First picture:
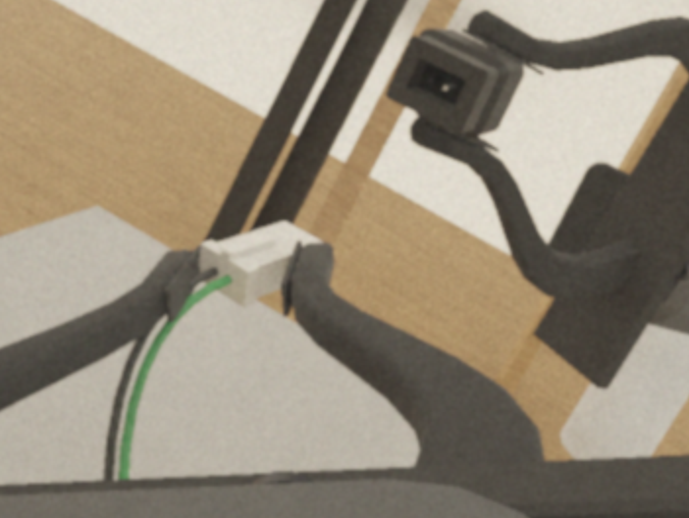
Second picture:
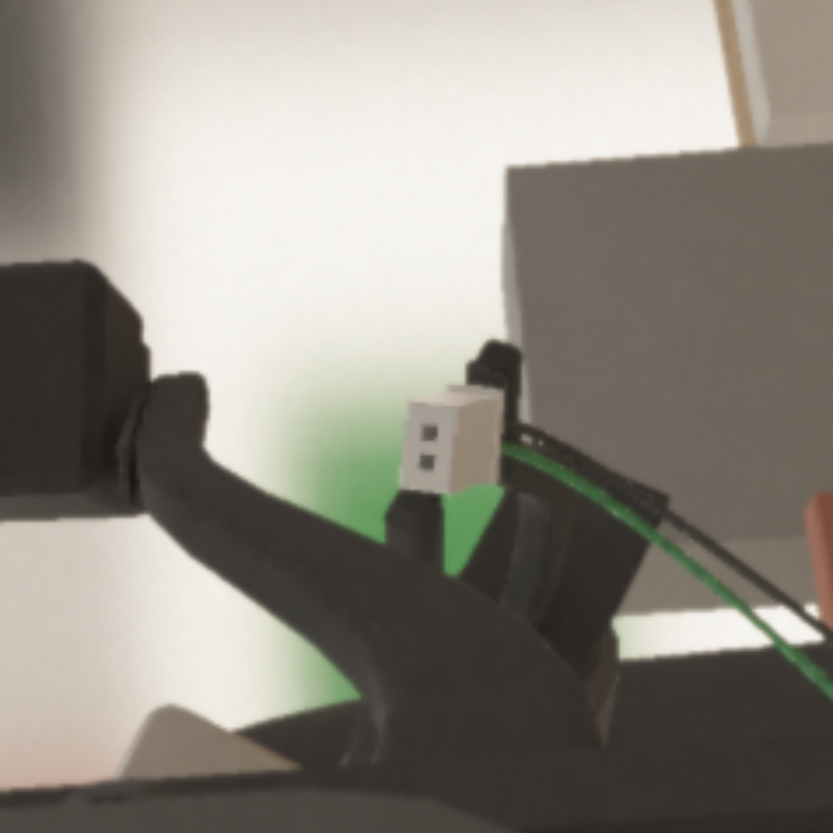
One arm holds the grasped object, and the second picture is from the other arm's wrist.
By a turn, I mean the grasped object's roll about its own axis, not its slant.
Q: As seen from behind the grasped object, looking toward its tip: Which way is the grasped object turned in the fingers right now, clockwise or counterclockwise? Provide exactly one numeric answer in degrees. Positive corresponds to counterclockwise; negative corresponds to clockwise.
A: -16
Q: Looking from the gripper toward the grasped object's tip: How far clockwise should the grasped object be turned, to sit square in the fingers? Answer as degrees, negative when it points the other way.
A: -16
